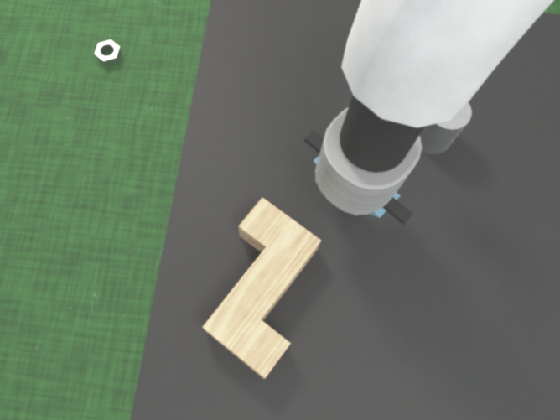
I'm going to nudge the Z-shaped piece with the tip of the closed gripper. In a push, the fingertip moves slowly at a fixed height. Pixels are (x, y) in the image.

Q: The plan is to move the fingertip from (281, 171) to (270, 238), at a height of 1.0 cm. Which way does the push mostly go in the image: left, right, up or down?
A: down

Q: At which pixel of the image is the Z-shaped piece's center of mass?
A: (263, 285)

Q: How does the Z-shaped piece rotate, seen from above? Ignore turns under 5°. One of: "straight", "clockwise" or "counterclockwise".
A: straight
